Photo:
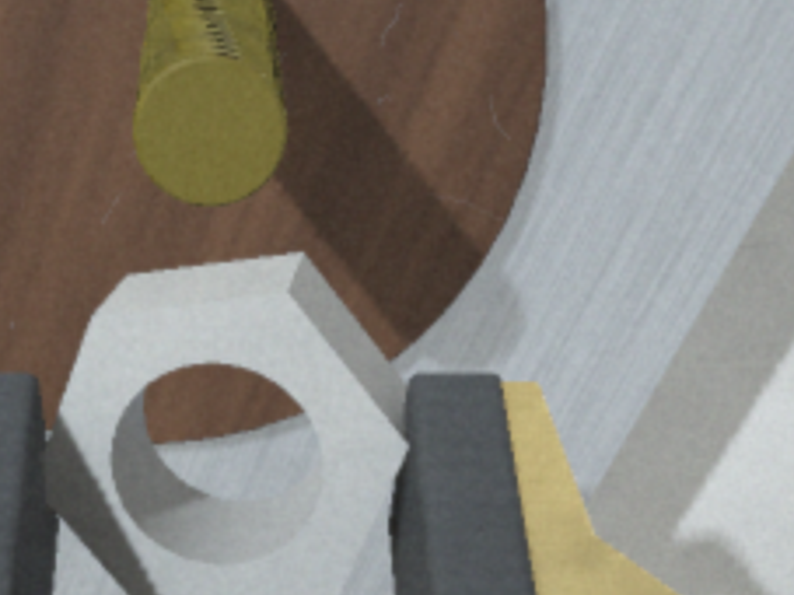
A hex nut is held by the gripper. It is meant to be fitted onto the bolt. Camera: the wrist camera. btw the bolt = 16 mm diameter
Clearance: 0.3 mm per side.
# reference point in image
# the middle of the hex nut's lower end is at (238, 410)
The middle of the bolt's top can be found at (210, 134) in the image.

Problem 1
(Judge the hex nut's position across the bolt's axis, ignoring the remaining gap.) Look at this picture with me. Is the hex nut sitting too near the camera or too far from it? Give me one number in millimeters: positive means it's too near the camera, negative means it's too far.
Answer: -13.4 mm

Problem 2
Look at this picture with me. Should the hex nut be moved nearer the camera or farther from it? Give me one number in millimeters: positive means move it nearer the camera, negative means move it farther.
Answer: +13.4 mm

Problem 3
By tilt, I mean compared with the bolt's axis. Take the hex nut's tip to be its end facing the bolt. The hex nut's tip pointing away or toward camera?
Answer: away

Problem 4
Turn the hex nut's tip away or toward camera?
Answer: toward

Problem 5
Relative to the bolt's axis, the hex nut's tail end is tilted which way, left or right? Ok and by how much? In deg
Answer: 8° left

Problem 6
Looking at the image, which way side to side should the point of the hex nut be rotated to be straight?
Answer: Left

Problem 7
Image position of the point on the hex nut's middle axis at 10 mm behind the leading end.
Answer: (222, 450)

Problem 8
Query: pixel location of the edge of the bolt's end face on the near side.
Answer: (208, 61)

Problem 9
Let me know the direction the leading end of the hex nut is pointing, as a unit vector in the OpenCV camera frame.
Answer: [0.14, -0.38, 0.92]

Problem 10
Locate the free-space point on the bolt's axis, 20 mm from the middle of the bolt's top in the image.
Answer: (209, 207)

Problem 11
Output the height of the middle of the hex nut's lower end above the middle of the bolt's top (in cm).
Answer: 3.27

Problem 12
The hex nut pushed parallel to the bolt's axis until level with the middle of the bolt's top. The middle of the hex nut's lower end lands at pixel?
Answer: (234, 260)
